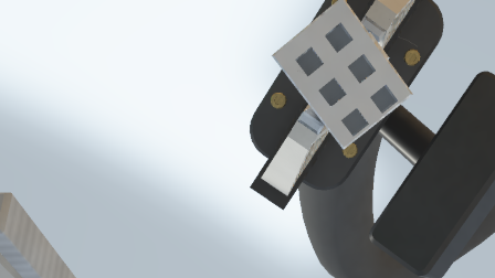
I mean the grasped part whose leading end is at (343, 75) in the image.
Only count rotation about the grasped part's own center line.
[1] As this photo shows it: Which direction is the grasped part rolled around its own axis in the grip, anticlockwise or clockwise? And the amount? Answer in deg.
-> 18° clockwise

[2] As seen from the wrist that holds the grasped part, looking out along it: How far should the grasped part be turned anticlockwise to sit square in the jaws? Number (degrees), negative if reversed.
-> -18

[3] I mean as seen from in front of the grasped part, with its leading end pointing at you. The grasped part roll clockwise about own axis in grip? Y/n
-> Yes

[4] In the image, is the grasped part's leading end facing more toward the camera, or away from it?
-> Toward
